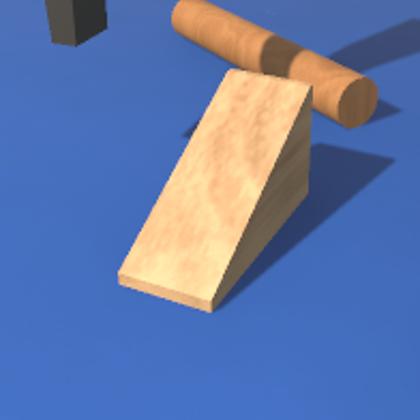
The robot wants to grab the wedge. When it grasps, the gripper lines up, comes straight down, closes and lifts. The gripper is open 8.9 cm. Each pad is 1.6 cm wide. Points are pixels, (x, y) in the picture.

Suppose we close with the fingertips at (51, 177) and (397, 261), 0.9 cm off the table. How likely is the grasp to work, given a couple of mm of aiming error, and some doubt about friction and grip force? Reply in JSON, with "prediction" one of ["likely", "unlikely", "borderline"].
{"prediction": "likely"}
